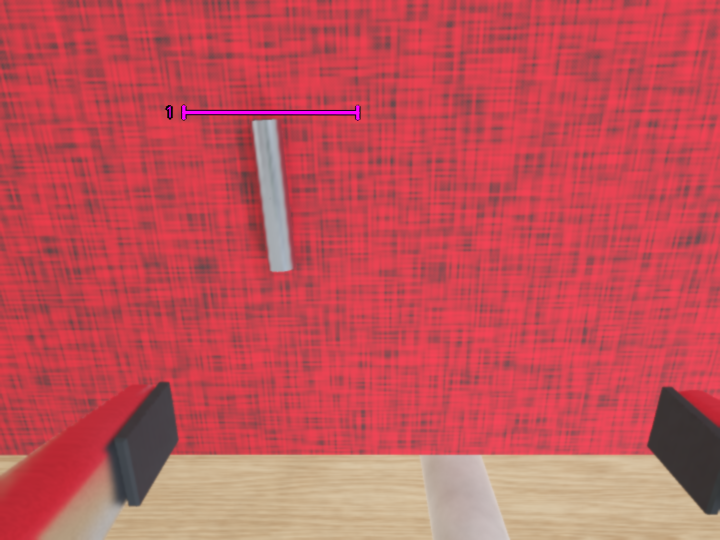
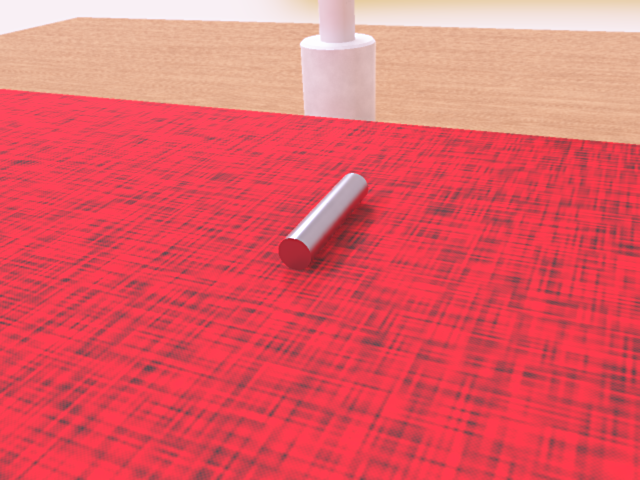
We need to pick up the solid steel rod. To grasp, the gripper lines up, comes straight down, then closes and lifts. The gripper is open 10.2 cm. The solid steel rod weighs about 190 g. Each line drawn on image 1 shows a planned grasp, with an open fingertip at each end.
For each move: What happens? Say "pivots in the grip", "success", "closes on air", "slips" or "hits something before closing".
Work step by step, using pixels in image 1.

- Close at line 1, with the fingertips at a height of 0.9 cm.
Open fingertips: (183, 112) and (357, 112)
Way in: clear.
The fingers overlap it by 0.9 cm from their tips.
Width at the pads: 1.7 cm
Once gripped, the pads press on it about 5° from head-on.
Weight: about 190 g
Center of mass: (274, 197), 4.5 cm horizontally from the middle of where it's gripped
The pads can hold that.
Answer: success
